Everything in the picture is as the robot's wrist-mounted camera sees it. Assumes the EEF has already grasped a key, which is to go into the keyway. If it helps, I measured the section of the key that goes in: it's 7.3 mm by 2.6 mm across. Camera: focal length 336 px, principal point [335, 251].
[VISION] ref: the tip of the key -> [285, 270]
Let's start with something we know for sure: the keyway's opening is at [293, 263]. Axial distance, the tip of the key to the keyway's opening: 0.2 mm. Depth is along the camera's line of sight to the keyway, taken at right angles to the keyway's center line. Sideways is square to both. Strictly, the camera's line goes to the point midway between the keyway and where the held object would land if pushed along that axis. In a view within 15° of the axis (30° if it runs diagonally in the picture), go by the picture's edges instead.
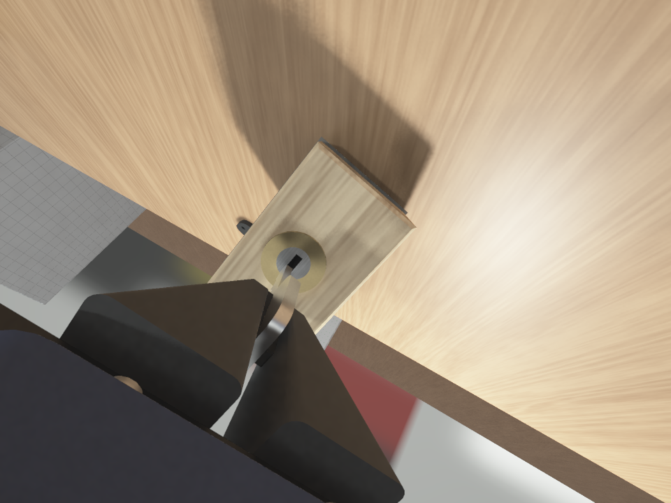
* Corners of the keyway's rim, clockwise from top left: [296, 253], [302, 258], [290, 273], [284, 268]
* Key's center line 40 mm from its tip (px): [262, 327]
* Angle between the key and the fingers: 0°
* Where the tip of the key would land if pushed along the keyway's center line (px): [285, 270]
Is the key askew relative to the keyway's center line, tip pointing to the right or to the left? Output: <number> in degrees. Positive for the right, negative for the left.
0
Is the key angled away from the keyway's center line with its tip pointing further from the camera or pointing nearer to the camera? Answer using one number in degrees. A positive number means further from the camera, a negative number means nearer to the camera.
-1
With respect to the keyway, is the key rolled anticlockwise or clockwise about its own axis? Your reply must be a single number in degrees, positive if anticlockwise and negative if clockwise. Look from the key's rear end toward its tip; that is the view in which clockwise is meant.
0
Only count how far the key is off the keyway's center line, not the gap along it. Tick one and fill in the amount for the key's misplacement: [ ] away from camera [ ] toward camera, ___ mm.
Away from camera, 4 mm
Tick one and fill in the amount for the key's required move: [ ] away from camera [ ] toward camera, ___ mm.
Toward camera, 4 mm
